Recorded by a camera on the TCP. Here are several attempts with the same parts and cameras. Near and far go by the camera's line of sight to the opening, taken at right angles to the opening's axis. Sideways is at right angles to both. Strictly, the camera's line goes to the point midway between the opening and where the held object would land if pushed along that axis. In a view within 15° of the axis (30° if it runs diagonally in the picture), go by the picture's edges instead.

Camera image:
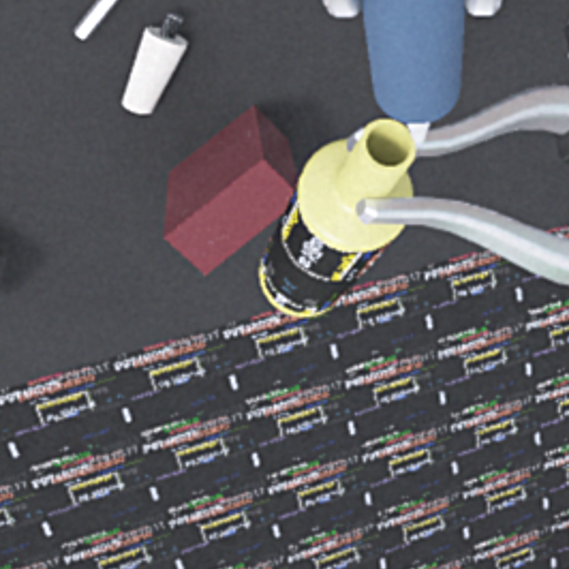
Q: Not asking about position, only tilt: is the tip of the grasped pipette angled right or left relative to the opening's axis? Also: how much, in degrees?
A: 18 deg right
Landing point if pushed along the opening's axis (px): (409, 153)
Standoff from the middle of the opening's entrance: 7 mm

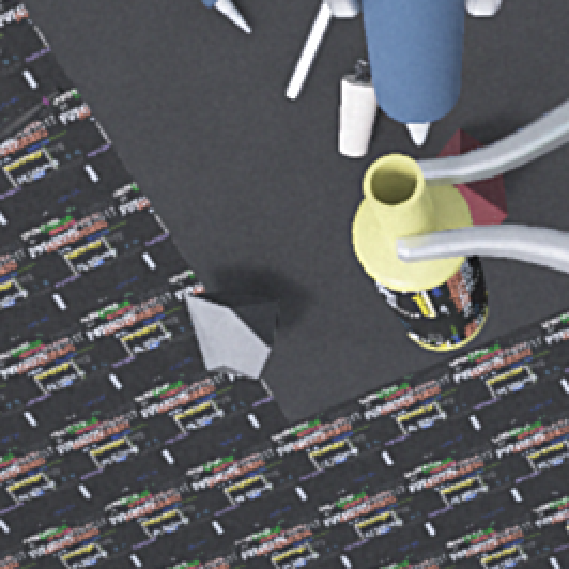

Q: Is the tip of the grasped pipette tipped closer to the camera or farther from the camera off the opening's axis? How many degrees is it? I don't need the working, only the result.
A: 2 deg farther

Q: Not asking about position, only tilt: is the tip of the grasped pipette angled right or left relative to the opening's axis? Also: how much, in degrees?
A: 6 deg left
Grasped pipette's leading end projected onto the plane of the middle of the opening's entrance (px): (419, 141)
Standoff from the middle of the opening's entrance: 0 mm

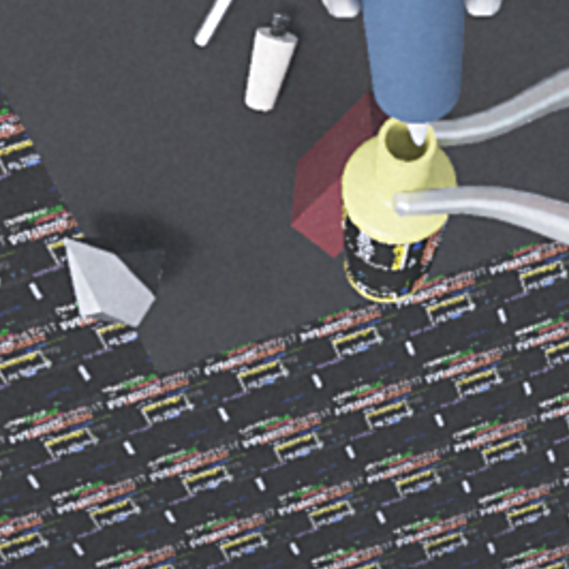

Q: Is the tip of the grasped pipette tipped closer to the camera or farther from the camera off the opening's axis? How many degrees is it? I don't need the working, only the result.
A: 1 deg closer

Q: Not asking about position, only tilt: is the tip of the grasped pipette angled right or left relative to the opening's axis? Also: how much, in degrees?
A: 6 deg right
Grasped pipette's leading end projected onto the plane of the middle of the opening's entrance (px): (417, 149)
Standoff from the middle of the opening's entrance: 5 mm

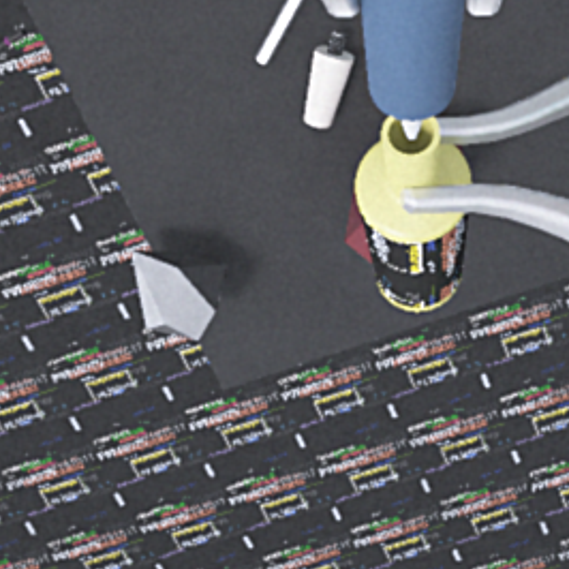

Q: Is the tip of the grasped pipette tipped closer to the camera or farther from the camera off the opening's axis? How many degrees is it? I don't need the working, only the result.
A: 1 deg farther

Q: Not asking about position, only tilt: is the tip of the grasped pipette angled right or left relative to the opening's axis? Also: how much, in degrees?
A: 1 deg left
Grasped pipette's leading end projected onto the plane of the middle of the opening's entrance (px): (412, 139)
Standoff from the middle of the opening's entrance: 2 mm

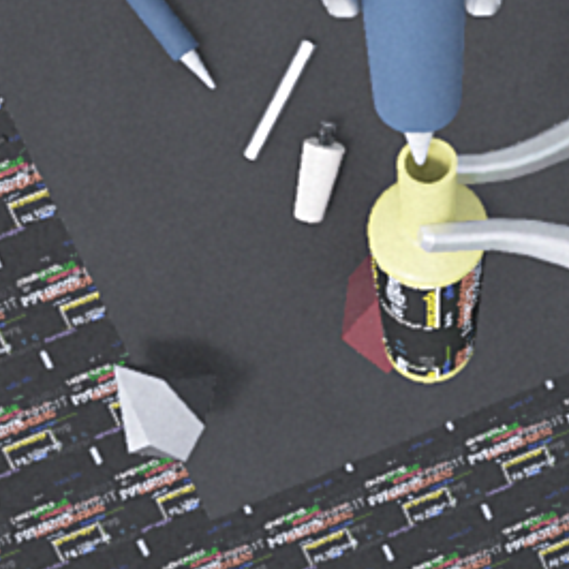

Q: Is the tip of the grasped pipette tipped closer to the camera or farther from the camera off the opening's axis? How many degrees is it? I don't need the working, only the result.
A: 4 deg farther

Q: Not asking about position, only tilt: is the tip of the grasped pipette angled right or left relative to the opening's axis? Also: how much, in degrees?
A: 0 deg
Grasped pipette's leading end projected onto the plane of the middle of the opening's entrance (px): (420, 164)
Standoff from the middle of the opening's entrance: 2 mm

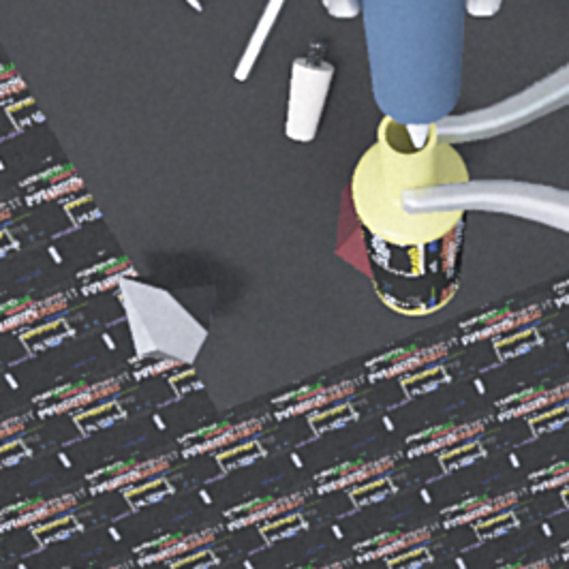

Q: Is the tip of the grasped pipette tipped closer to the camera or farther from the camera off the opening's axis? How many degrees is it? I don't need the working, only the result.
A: 0 deg

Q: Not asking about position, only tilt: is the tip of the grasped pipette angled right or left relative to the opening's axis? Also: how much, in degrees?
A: 0 deg
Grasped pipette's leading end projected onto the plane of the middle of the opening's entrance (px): (419, 146)
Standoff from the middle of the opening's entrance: 2 mm

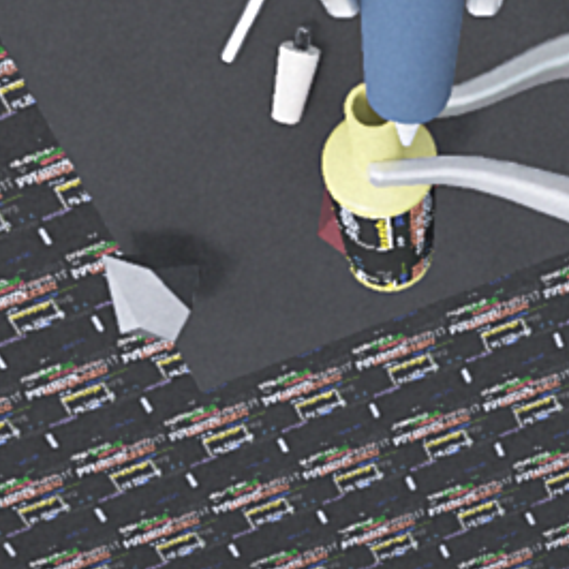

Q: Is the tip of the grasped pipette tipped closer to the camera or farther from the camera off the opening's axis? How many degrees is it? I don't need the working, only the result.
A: 0 deg

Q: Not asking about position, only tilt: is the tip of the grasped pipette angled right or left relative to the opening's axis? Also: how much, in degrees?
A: 2 deg left
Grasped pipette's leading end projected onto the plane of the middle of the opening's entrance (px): (406, 146)
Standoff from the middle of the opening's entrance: 3 mm

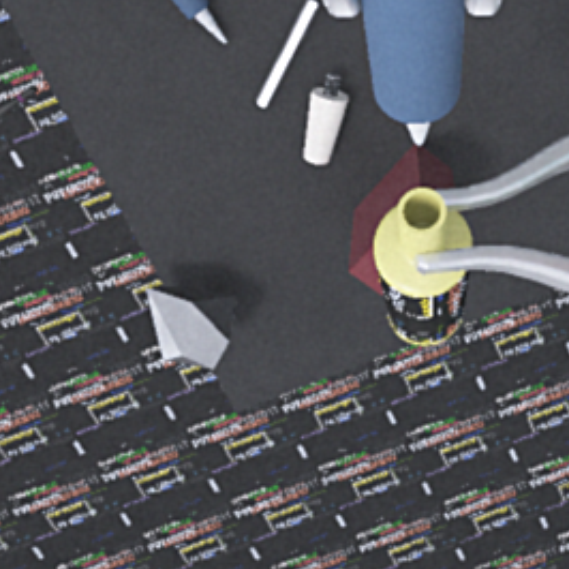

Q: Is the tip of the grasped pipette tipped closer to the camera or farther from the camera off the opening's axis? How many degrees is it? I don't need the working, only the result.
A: 0 deg

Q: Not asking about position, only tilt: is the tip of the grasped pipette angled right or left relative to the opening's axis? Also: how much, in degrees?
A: 0 deg
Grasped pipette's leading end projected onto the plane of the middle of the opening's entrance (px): (421, 211)
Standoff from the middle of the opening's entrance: 45 mm
